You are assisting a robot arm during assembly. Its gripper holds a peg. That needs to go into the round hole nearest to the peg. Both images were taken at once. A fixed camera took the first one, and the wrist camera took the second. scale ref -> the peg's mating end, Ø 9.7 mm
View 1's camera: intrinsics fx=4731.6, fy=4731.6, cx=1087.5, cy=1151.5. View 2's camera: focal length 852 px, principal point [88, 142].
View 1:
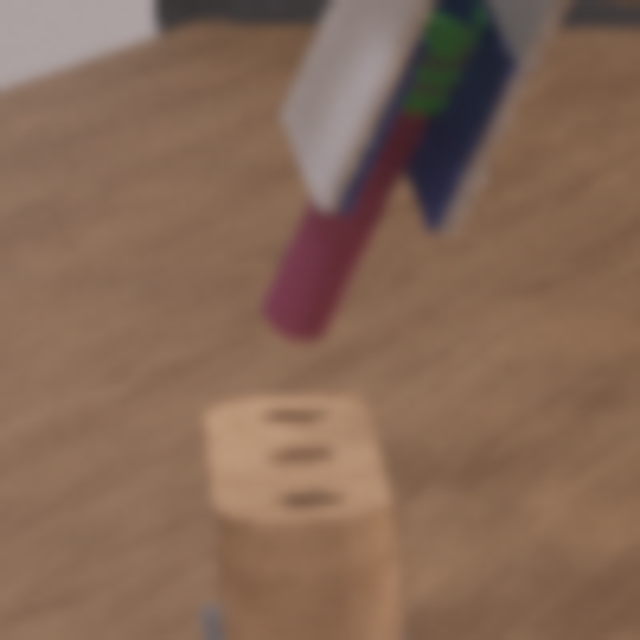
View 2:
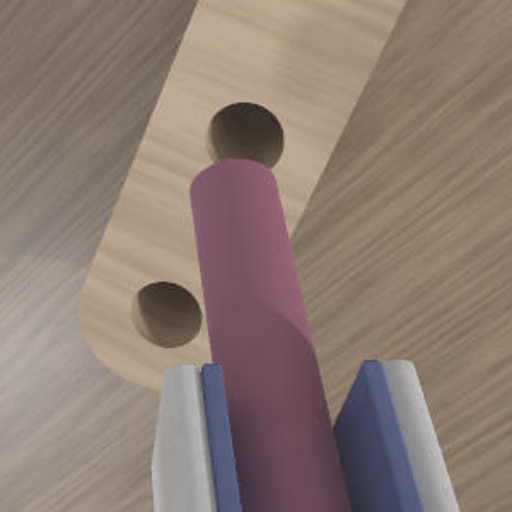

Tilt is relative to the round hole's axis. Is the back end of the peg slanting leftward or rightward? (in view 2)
It slants rightward.
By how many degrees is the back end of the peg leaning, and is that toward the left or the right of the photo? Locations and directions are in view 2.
21°, toward the right.
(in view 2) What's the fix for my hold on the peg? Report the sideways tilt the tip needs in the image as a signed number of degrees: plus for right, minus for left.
21°
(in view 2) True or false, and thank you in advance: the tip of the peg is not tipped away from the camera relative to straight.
True
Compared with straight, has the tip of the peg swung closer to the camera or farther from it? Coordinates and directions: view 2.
closer
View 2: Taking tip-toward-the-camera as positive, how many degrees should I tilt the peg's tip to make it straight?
-28 degrees
